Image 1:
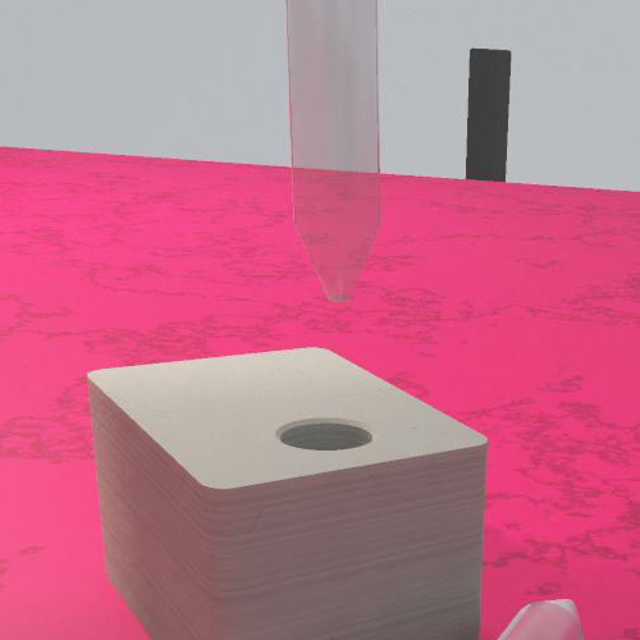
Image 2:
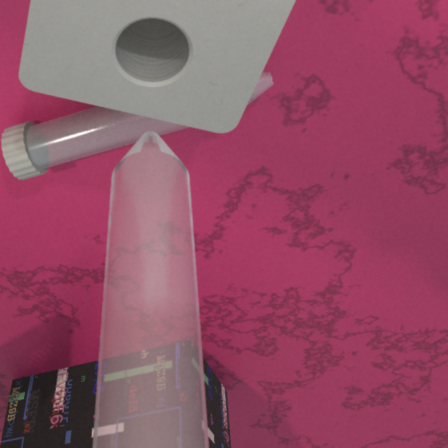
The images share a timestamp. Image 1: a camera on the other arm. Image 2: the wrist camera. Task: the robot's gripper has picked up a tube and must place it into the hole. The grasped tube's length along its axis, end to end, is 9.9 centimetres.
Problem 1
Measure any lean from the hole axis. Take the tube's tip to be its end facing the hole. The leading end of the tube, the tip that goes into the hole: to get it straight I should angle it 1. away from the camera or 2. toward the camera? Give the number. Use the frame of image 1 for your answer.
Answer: 1
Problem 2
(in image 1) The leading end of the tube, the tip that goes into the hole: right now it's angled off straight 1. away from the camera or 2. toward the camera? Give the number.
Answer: 2
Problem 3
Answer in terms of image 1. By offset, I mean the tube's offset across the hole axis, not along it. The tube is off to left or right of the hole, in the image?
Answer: Right
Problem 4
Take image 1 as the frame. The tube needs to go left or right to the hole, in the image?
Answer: Left
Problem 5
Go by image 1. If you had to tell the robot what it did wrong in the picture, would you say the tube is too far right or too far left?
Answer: I'd say it's too far right.
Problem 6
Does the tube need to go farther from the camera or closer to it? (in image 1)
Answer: Farther from the camera, by 3.2 mm.
